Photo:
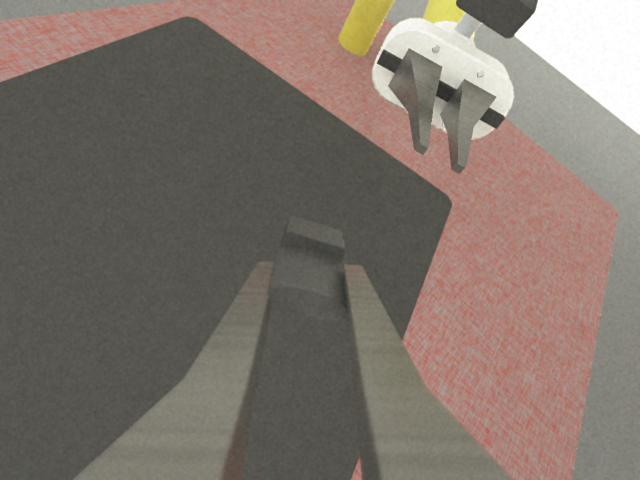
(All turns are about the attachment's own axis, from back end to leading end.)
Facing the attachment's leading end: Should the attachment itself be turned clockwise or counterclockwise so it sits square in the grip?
Clockwise
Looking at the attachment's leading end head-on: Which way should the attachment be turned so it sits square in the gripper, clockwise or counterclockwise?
Clockwise
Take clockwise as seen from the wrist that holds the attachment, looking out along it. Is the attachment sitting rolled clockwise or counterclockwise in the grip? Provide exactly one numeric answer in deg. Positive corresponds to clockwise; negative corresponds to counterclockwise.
16
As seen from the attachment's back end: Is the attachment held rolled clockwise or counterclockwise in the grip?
Clockwise
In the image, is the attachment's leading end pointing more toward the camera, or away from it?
Away
